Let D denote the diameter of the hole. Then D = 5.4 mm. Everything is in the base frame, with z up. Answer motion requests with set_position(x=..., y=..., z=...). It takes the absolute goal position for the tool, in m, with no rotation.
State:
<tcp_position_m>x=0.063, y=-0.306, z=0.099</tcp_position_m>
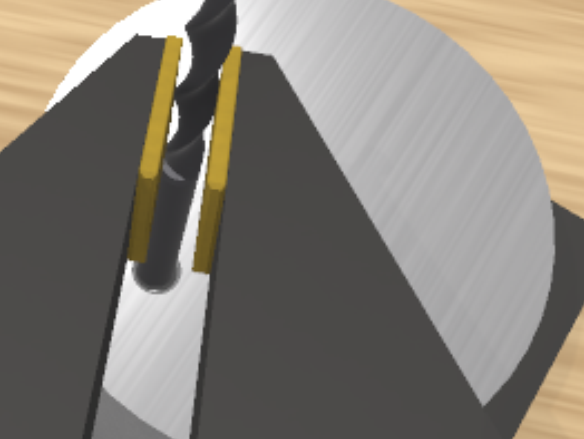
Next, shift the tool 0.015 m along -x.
set_position(x=0.048, y=-0.306, z=0.099)
